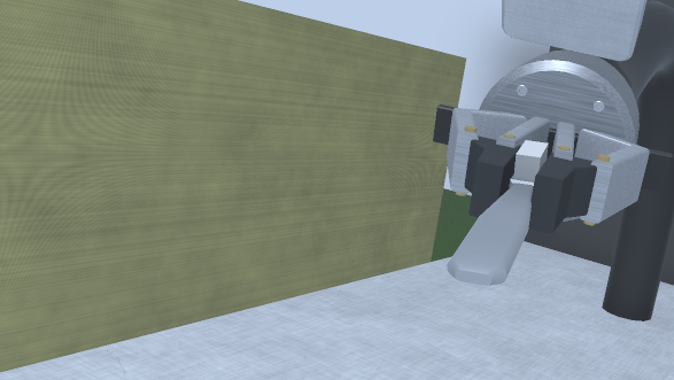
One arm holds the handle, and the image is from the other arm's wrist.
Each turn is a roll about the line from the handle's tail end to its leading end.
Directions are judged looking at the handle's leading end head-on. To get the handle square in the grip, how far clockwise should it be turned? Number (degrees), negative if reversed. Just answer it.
4
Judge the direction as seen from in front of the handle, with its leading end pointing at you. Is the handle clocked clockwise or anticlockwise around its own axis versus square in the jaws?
anticlockwise
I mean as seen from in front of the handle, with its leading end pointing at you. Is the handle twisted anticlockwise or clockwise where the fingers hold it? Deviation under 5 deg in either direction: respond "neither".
neither
